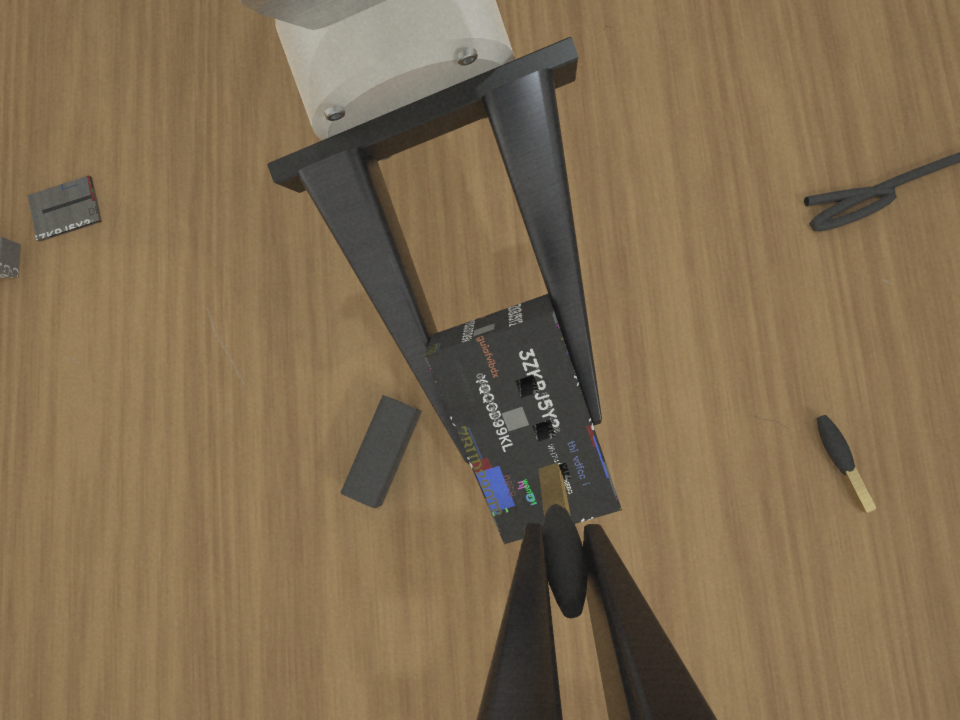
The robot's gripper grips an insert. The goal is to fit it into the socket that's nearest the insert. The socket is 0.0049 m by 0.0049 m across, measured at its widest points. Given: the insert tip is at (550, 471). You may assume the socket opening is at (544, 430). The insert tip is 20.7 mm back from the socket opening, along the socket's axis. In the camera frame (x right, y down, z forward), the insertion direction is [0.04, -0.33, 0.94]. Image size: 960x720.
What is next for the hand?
It's lined up and straight, so guide it straight in.
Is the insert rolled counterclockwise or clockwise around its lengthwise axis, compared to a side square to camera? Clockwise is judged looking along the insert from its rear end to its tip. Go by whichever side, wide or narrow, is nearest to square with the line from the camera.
Counterclockwise
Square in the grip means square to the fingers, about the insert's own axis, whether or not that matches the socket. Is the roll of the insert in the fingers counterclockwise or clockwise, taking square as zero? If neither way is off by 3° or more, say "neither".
Counterclockwise
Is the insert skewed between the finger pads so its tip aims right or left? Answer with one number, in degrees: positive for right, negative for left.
0.0
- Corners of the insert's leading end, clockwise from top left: (541, 467), (555, 463), (560, 475), (546, 480)
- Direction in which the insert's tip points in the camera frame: [0.04, -0.33, 0.94]
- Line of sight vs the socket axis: 26.2°
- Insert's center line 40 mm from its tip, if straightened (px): (570, 599)
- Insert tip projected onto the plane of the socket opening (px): (544, 431)
